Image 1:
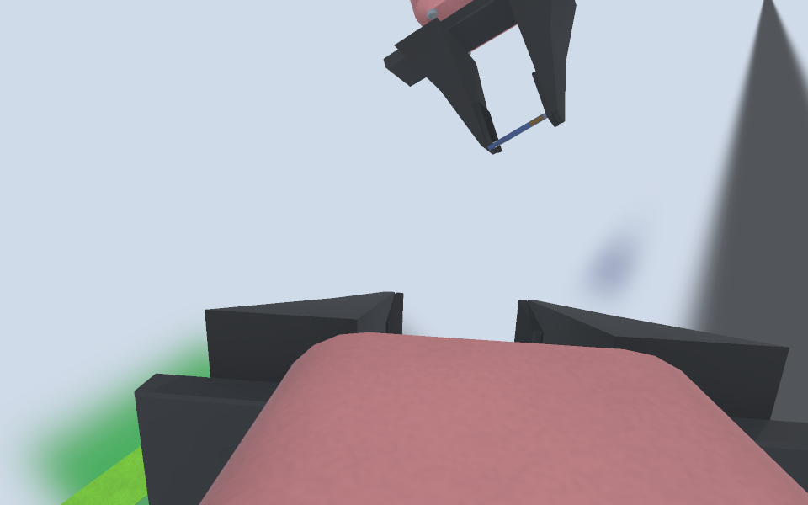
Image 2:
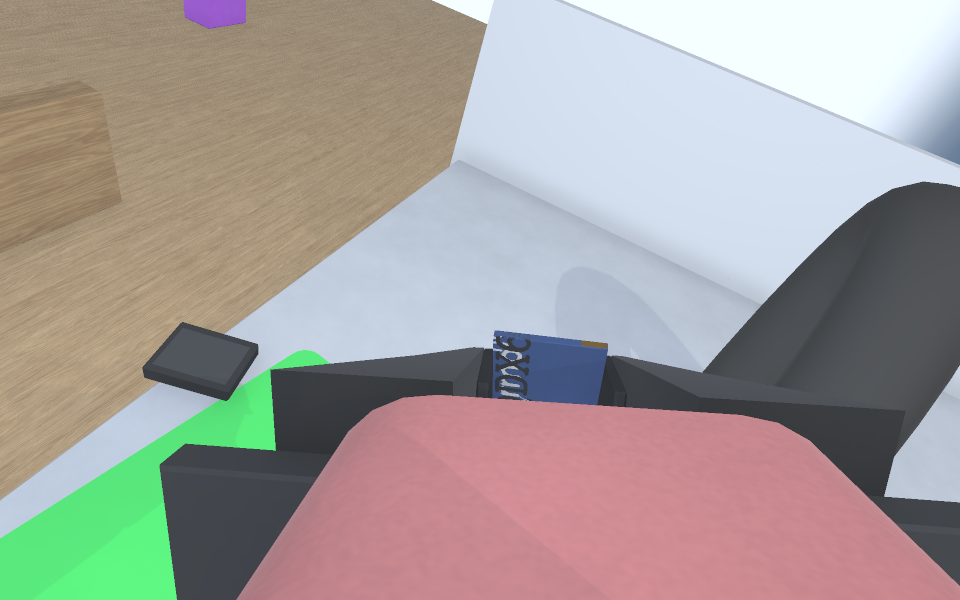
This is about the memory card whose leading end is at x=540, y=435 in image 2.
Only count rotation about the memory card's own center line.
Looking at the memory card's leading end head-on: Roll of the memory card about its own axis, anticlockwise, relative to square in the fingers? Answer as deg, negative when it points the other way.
5.1
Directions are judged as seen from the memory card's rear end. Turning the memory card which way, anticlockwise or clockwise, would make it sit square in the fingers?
anticlockwise
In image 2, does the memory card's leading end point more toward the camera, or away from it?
away
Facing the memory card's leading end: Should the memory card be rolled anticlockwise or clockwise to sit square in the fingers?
clockwise
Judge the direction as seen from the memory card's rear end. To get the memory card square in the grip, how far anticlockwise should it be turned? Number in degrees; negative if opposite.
5.1
